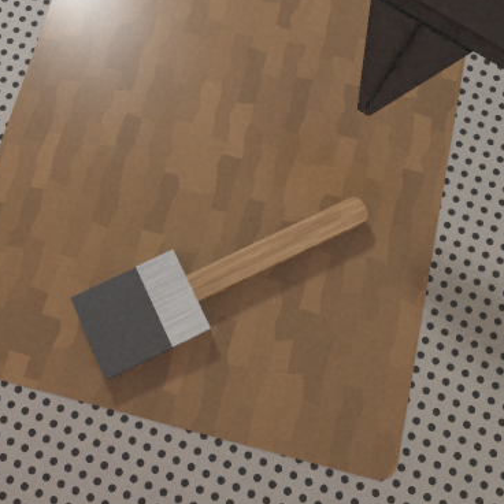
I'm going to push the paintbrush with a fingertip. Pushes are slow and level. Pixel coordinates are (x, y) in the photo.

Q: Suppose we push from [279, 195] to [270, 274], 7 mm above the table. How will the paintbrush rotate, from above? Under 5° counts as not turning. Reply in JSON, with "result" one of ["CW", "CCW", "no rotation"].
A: {"result": "CW"}
